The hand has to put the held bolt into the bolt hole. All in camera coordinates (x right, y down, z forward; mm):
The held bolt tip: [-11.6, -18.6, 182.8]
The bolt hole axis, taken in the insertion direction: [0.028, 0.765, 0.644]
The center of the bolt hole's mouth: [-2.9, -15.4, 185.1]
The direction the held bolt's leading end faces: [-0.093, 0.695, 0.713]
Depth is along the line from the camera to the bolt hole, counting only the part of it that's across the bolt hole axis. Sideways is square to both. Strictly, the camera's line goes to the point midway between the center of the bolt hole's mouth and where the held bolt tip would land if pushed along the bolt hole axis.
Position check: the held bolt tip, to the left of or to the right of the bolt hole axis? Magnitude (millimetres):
9 mm left
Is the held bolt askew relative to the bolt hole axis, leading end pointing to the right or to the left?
left
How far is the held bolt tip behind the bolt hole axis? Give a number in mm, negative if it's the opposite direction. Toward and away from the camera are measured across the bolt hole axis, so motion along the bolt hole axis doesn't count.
1
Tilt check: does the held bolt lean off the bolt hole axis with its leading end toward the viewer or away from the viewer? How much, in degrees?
6 degrees away
